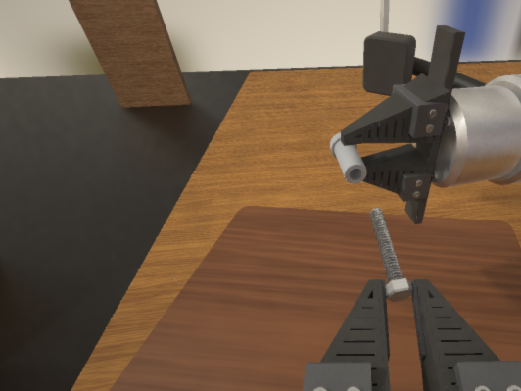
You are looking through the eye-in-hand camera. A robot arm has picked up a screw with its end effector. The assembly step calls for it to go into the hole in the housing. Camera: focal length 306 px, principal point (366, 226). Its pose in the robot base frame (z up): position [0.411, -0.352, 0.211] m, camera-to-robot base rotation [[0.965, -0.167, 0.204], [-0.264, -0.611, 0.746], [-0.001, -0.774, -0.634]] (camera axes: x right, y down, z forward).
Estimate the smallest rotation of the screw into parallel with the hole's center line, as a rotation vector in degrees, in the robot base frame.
[-9, 0, 4]
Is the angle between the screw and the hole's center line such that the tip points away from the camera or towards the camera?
Towards
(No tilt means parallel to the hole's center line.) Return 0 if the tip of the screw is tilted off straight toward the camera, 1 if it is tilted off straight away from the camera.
0
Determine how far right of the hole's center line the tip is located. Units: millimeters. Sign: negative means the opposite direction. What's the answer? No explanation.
1.1
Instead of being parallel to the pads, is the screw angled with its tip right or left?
Left
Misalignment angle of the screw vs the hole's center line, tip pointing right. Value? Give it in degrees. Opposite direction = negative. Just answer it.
6
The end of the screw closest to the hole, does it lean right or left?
It leans right.
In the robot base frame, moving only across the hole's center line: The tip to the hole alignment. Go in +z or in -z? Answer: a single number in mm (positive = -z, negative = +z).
-2.5
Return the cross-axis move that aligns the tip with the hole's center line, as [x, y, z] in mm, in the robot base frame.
[-2.2, -0.1, 2.5]
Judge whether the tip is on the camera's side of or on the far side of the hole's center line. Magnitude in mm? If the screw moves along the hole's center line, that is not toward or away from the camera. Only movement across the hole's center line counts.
Far side, 3.1 mm
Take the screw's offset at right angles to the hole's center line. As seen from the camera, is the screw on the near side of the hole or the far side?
far
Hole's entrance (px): (355, 174)
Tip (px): (375, 212)
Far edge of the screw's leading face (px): (377, 215)
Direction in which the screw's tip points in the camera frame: [-0.20, -0.77, 0.61]
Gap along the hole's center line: 27.7 mm
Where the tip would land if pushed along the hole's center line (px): (360, 178)
